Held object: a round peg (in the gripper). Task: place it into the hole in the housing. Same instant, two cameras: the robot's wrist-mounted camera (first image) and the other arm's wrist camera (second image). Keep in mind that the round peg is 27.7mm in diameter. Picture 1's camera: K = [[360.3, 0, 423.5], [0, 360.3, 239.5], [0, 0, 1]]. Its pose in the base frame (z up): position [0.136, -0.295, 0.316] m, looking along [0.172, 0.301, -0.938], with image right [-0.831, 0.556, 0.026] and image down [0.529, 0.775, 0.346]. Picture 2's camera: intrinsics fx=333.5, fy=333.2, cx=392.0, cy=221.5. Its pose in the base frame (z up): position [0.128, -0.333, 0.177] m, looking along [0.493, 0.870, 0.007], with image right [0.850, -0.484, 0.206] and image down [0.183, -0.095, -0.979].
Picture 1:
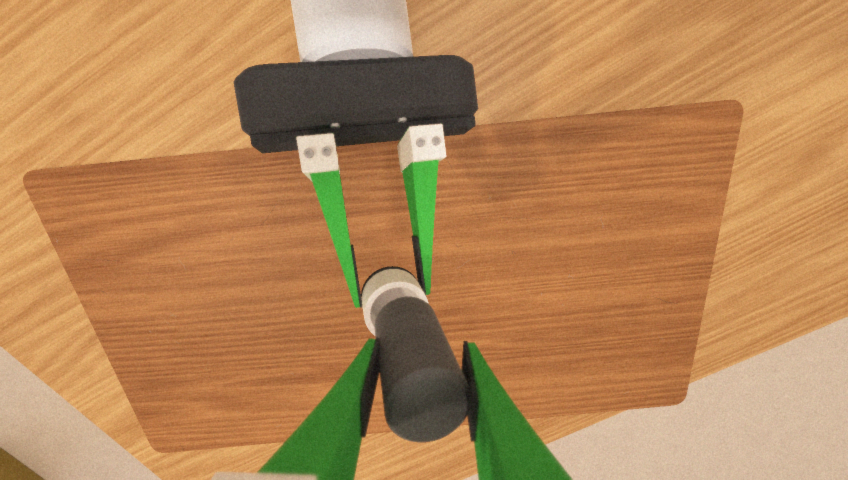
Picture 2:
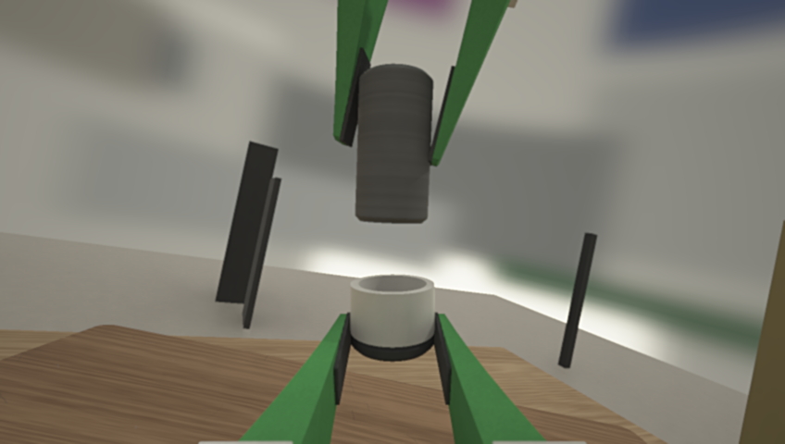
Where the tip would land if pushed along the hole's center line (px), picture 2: (391, 287)
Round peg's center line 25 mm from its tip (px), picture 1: (414, 355)
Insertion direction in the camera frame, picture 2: [0.00, 1.00, 0.06]
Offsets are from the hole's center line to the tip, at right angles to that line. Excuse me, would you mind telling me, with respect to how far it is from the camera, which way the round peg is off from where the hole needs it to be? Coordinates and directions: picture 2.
Too near the camera
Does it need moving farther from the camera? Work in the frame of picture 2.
Yes.
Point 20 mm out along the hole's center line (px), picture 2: (392, 233)
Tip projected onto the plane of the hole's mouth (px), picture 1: (396, 299)
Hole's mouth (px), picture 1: (397, 312)
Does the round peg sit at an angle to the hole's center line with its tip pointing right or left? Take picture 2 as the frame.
Left
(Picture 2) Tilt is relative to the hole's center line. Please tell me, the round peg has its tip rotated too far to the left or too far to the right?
Too far to the left.
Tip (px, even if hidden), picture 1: (405, 322)
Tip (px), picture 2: (391, 222)
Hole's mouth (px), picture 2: (392, 282)
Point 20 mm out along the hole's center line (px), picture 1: (403, 331)
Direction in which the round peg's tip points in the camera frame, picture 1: [-0.19, -0.28, 0.94]
